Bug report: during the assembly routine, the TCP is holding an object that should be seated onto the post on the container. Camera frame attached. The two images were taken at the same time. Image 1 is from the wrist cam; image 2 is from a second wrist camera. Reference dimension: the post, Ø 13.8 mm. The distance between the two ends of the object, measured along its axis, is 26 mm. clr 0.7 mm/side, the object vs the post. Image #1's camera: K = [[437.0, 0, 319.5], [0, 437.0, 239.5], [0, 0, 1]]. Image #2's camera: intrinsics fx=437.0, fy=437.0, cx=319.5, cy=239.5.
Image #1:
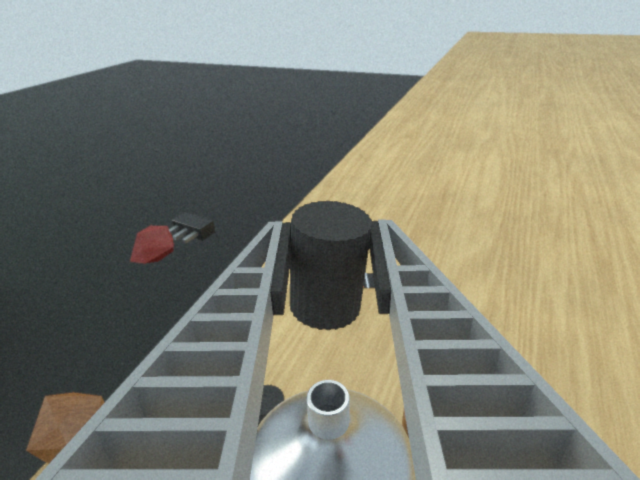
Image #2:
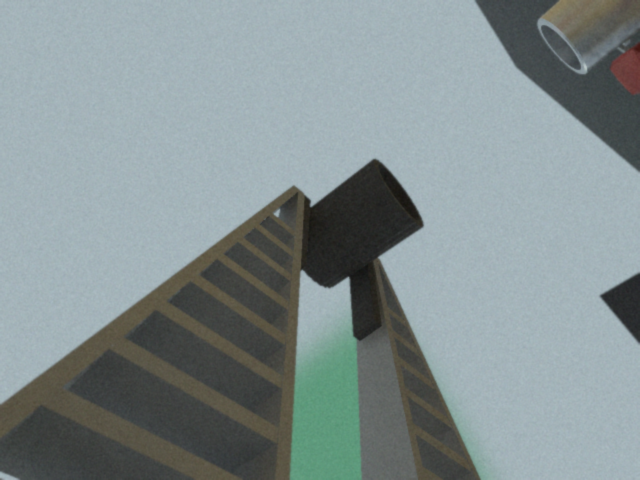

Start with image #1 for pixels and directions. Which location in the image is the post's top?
[328, 396]
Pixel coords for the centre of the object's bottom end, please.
[324, 305]
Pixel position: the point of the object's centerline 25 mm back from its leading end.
[331, 223]
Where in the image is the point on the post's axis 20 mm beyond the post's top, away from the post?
[326, 352]
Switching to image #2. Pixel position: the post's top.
[560, 47]
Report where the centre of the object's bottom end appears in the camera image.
[399, 192]
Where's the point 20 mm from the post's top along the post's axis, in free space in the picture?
[473, 121]
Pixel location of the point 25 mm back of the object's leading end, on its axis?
[314, 252]
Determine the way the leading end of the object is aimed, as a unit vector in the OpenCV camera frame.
[0.75, -0.55, -0.36]
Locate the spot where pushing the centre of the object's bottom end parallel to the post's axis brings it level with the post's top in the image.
[568, 50]
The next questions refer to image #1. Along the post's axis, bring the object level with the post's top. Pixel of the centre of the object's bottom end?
[327, 405]
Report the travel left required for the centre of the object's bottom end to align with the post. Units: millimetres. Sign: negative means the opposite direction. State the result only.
-0.1
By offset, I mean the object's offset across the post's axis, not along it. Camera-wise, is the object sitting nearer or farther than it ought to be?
nearer
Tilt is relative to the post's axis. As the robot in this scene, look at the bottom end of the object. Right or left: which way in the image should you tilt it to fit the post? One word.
right
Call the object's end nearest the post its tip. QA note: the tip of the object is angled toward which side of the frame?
Left
